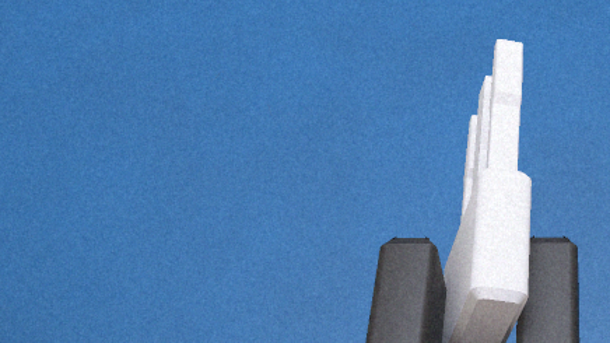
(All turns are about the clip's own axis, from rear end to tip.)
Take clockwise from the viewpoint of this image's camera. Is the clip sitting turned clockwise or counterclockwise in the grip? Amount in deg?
16° clockwise
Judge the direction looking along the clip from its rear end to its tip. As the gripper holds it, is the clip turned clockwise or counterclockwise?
Clockwise
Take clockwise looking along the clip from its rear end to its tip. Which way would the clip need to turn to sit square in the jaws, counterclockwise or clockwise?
Counterclockwise
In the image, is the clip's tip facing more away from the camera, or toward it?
Away
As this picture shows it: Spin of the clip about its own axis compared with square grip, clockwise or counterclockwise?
Clockwise
